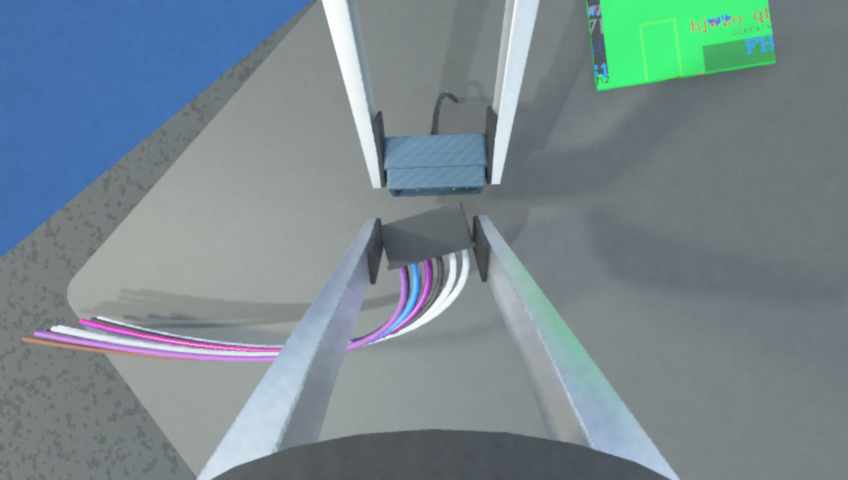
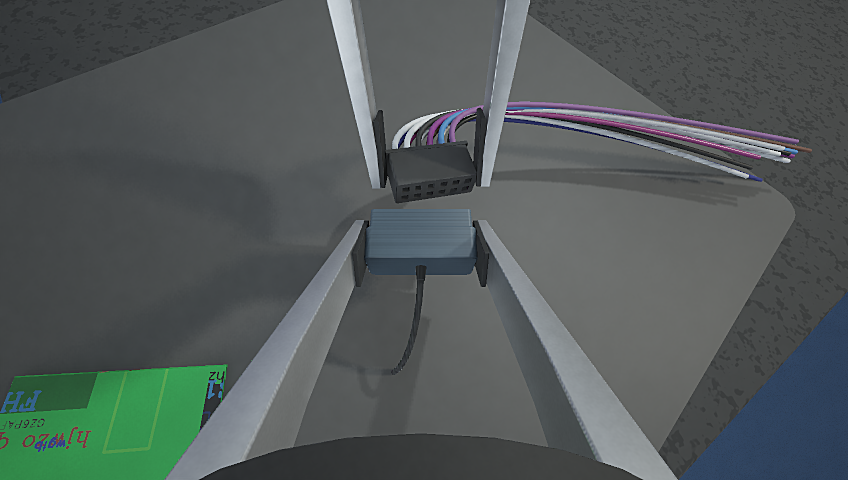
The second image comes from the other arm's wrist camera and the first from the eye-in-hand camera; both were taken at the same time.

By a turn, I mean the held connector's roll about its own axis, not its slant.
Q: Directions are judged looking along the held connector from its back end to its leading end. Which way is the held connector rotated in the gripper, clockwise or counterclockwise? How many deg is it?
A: 9° counterclockwise
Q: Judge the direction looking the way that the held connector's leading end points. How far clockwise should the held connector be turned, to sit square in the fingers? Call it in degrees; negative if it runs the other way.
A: 9
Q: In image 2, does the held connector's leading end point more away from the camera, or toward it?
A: Toward
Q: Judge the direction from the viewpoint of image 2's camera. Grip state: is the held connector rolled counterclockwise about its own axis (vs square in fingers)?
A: No
